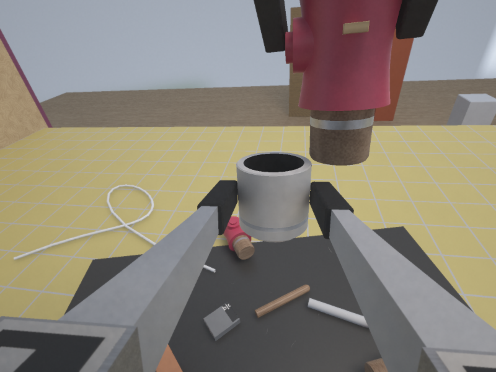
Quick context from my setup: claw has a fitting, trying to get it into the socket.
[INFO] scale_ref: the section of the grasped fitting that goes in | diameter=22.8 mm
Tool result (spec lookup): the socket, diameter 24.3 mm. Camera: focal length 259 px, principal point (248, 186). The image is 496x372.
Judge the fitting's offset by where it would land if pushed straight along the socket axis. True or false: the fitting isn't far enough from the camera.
False
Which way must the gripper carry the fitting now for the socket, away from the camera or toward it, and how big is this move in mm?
Toward the camera, 8 mm.
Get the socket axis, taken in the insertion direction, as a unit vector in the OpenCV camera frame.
[0.03, 0.92, 0.39]
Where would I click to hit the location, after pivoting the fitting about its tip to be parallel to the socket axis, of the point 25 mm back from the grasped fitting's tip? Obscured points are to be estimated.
(344, 91)
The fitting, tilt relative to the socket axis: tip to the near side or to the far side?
far side
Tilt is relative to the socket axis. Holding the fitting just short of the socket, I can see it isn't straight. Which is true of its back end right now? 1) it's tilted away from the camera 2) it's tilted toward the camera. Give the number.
2
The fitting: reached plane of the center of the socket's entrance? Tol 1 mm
yes
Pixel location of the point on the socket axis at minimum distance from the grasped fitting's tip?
(273, 160)
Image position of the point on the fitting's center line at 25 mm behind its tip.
(342, 91)
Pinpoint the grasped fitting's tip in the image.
(338, 156)
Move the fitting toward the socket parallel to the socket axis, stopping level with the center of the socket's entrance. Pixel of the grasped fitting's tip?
(337, 157)
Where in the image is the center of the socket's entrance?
(273, 161)
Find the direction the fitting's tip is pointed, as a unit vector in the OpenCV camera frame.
[0.07, 0.91, 0.41]
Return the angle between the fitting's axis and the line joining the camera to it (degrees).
72
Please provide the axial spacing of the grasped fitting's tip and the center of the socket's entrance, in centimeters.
0.1
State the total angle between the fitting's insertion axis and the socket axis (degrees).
3
